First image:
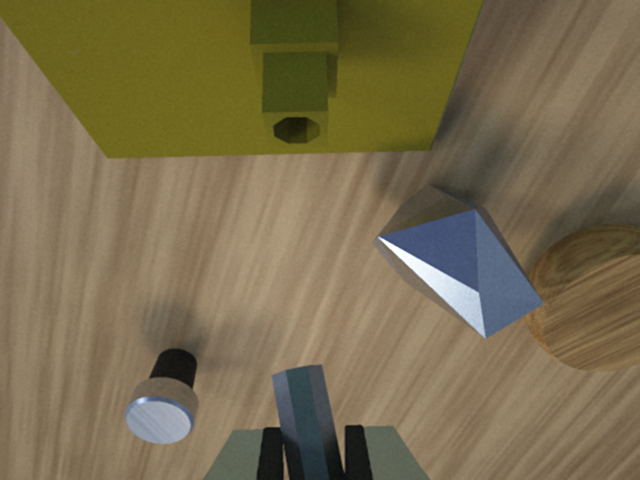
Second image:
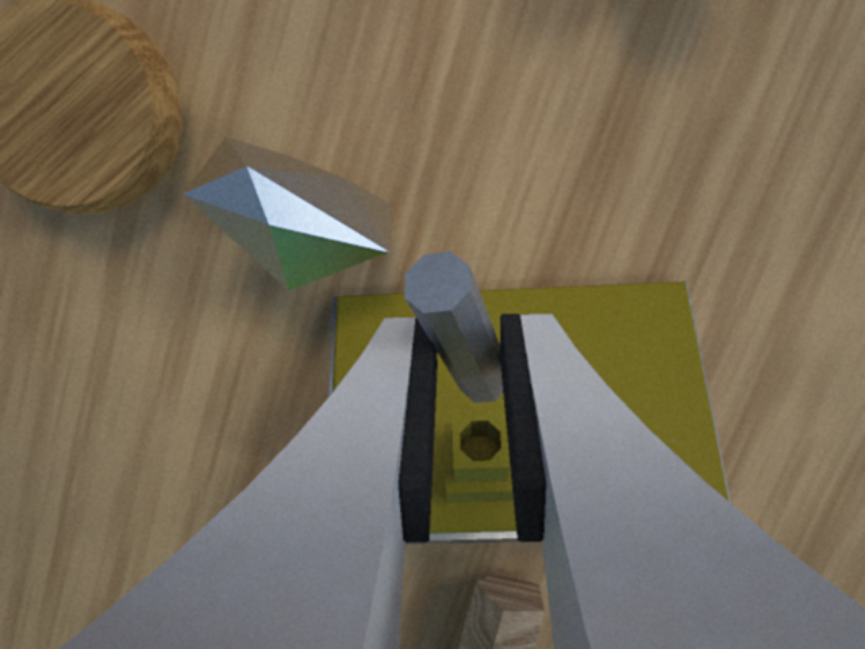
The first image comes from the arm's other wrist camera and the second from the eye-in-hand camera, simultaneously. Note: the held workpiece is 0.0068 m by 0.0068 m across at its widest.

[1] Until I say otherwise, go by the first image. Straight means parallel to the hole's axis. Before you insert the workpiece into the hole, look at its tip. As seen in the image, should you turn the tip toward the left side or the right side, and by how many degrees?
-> The right side, 10 degrees
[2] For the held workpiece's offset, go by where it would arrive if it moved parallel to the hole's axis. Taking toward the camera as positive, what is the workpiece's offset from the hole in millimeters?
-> 2 mm
